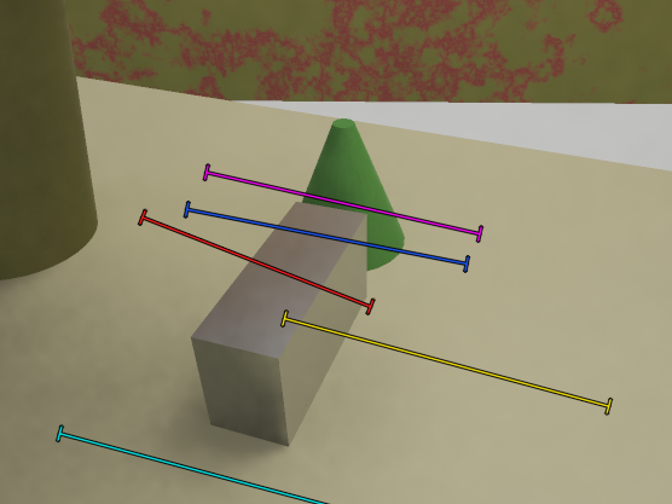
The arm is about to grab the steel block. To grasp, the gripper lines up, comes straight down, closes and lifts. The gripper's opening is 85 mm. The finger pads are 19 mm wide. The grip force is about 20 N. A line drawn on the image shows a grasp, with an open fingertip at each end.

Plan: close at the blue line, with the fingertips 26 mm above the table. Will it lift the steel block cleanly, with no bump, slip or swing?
Yes.
